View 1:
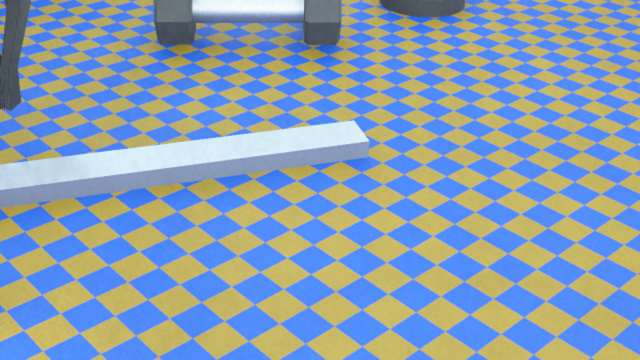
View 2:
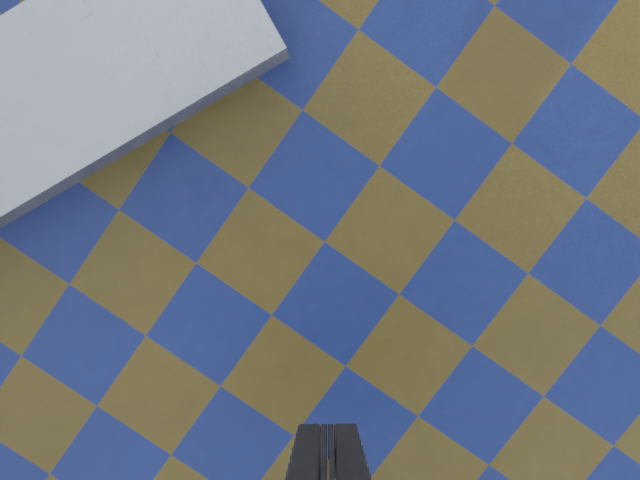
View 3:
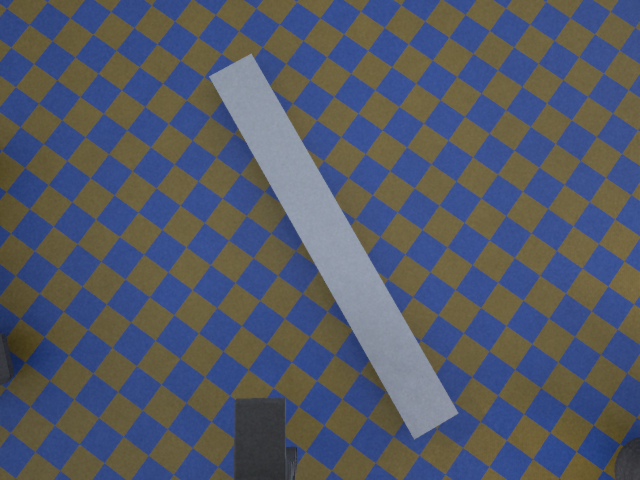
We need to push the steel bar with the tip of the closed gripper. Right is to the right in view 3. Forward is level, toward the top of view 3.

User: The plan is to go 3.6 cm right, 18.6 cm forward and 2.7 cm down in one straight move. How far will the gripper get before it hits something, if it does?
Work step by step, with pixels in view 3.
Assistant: Path of the gripper's tip: (284, 456) to (339, 169)
Height above the table: 2.0 cm to -0.7 cm
After 10.2 cm, a finger hits the steel bar at (326, 284).
Answer: About 10.2 cm
